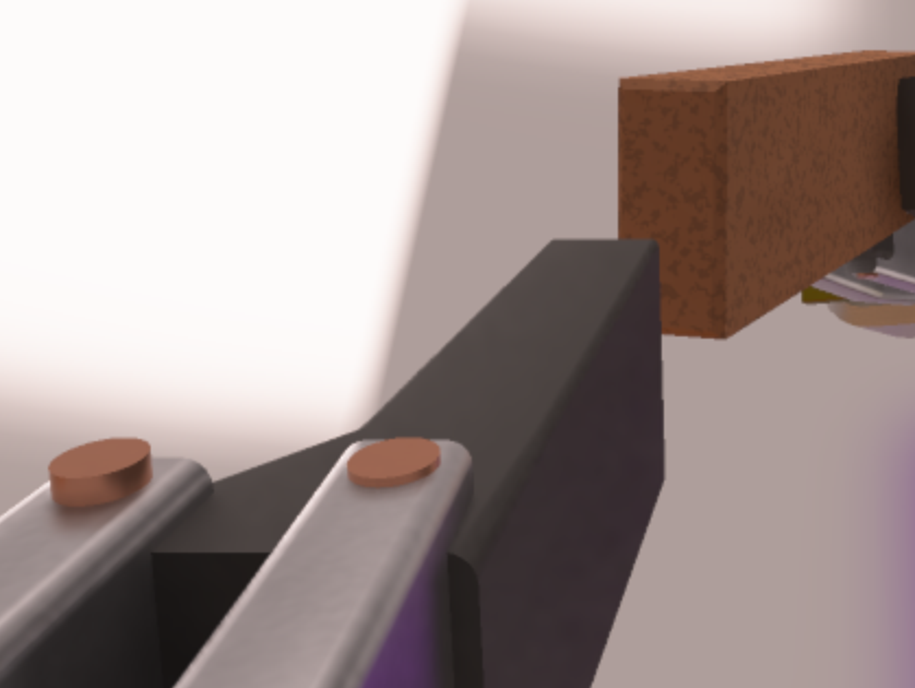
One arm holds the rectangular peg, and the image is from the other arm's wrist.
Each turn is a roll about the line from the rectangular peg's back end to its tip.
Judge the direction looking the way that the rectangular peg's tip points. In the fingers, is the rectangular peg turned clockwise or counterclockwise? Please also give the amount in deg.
counterclockwise, 8.7°
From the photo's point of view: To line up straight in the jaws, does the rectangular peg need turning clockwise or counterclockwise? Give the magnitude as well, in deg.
counterclockwise, 8.7°
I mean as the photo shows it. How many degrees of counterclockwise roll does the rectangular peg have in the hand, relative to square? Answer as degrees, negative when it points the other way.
-8.7
